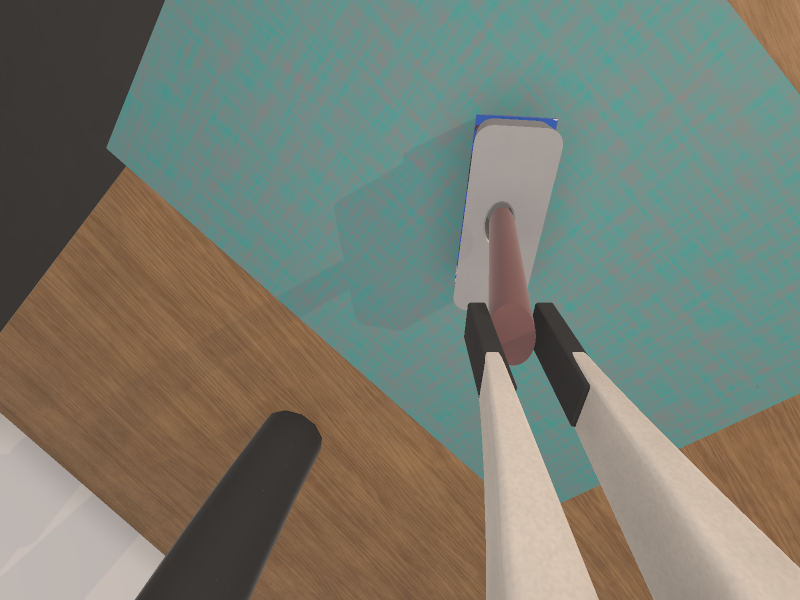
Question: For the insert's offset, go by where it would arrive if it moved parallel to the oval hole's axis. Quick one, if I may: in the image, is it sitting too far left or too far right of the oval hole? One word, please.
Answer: right
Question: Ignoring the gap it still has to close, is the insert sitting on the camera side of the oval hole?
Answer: Yes
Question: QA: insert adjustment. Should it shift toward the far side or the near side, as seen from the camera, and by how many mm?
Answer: Far side, 2.4 mm
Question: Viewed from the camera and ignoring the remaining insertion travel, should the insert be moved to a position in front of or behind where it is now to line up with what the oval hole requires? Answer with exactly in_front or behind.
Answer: behind
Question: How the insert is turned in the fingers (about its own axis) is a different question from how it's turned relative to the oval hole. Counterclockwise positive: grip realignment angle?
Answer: -12°
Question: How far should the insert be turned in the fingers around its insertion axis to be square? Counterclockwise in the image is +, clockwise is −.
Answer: -12°
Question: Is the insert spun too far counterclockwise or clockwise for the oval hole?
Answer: Counterclockwise
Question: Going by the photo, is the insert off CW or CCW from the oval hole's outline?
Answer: It's off 14° CCW.
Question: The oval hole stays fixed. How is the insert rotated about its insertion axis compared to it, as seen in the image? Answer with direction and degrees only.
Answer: counterclockwise 14 degrees
